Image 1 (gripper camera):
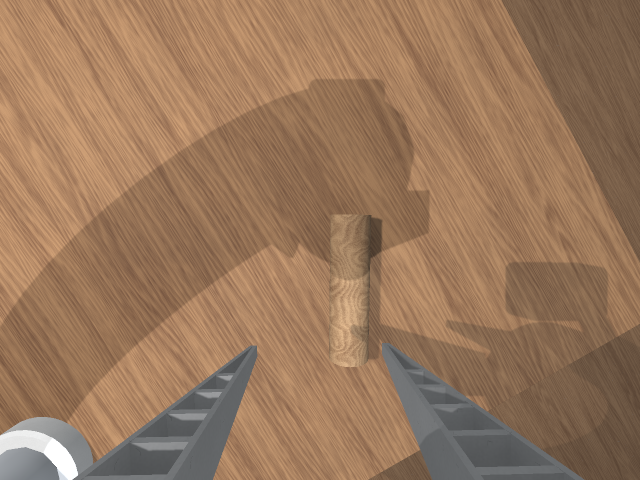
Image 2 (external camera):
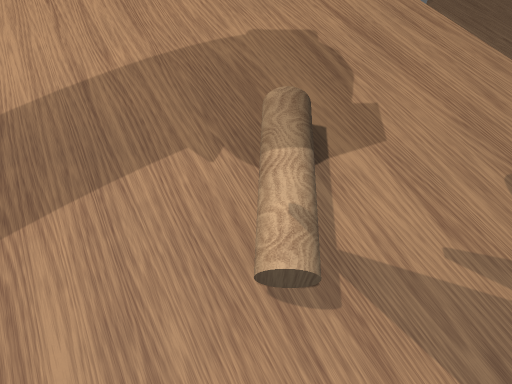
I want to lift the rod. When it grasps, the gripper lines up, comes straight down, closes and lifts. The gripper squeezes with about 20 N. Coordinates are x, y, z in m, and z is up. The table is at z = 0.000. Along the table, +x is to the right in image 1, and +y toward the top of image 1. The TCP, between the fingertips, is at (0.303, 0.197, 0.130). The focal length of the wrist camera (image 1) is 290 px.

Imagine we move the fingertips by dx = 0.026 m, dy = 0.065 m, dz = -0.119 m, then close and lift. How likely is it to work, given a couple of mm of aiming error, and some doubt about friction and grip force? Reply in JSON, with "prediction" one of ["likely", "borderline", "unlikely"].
{"prediction": "borderline"}
